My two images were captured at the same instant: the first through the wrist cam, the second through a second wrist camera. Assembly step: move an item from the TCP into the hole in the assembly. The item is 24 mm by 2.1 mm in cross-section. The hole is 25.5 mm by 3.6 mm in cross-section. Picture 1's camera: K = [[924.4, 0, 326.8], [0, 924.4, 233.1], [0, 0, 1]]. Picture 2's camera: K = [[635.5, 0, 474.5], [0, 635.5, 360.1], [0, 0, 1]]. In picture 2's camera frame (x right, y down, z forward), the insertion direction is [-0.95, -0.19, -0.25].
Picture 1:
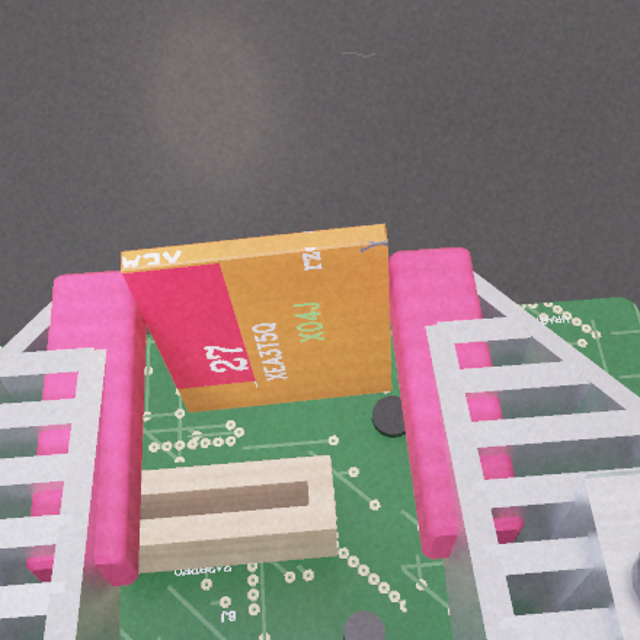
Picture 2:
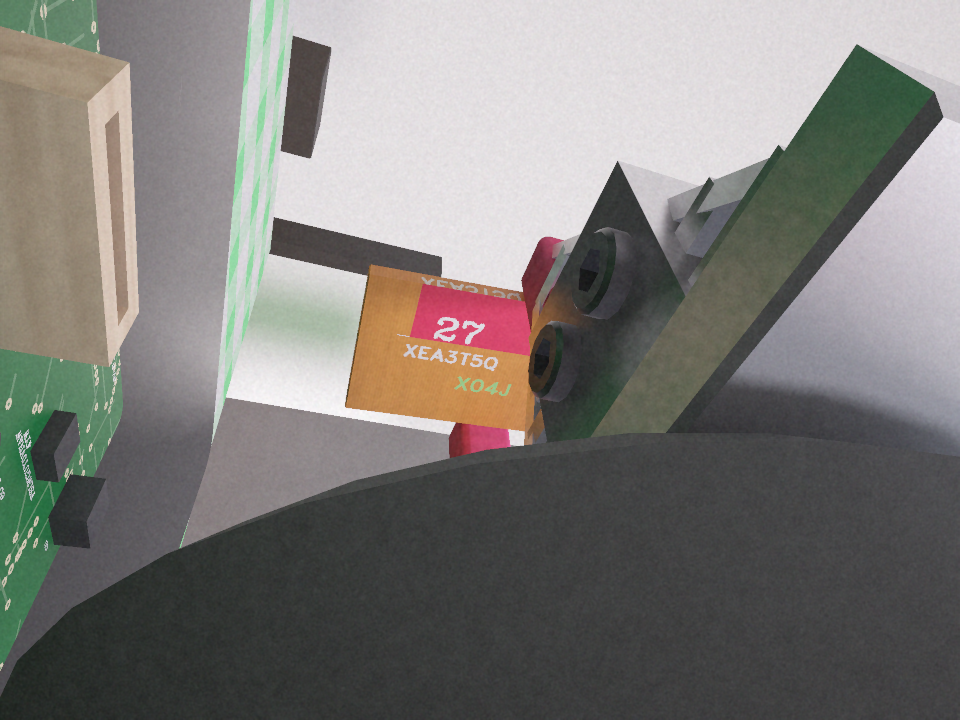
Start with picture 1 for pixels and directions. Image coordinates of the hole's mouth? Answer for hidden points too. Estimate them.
[218, 500]

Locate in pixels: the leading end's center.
[289, 394]

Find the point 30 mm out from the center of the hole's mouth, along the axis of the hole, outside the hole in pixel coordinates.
[189, 415]

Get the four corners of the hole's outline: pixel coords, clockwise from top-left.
[128, 495], [307, 480], [309, 505], [127, 521]

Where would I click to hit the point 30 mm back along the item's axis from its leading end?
[256, 257]

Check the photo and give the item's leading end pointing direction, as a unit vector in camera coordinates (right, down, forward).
[0.07, 0.56, 0.83]

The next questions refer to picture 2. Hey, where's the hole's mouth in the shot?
[118, 228]

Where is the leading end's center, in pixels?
[355, 341]

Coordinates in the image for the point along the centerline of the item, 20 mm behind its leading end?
[498, 363]

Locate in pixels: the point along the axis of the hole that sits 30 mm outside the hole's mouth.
[388, 288]

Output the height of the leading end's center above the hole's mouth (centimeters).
2.8 cm

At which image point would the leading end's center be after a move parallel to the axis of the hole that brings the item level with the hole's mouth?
[130, 297]

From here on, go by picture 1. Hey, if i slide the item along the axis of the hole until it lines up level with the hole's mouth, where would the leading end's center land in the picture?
[299, 476]

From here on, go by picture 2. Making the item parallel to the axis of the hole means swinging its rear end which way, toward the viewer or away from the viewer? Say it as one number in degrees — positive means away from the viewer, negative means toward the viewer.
2

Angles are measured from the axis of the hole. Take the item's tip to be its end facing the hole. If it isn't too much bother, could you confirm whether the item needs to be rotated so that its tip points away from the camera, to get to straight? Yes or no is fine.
No

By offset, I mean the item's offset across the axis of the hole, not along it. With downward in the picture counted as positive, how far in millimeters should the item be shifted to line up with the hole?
-8 mm

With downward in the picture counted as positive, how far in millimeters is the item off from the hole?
+8 mm

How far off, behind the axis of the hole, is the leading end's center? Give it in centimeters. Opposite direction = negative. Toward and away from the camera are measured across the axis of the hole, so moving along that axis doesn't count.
0.9

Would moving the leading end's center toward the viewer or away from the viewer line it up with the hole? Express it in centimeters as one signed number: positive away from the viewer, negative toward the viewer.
-0.9

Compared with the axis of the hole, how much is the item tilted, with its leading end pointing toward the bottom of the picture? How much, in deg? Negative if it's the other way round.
3
